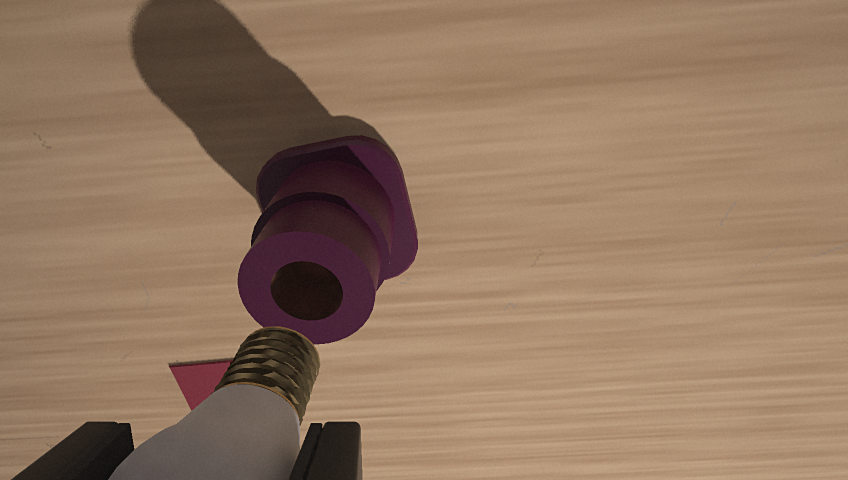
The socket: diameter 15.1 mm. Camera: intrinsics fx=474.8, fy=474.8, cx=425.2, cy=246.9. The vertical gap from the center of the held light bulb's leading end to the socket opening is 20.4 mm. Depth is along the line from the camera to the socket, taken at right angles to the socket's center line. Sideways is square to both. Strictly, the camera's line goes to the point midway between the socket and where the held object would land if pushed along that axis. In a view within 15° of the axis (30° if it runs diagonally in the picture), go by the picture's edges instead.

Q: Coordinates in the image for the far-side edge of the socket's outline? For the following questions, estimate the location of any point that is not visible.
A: [296, 318]

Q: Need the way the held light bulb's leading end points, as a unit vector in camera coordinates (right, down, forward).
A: [0.04, -0.46, 0.89]

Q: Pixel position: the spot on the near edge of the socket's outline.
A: [317, 263]

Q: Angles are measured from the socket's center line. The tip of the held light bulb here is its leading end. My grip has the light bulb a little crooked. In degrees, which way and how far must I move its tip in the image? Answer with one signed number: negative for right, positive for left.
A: 3°

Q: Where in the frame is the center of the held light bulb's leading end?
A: [281, 356]

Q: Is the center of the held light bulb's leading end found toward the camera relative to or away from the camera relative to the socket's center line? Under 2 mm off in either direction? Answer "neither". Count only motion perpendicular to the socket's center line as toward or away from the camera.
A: neither

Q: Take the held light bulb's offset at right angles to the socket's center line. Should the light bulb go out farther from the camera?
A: Yes

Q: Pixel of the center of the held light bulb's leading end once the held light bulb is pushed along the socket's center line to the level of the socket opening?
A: [307, 289]

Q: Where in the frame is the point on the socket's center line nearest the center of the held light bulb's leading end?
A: [281, 359]

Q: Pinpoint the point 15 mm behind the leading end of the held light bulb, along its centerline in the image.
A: [249, 425]

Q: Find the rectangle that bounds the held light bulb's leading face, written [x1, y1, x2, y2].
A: [242, 324, 320, 386]

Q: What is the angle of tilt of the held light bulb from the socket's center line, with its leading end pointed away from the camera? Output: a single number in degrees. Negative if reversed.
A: 1

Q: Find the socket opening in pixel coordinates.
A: [306, 292]
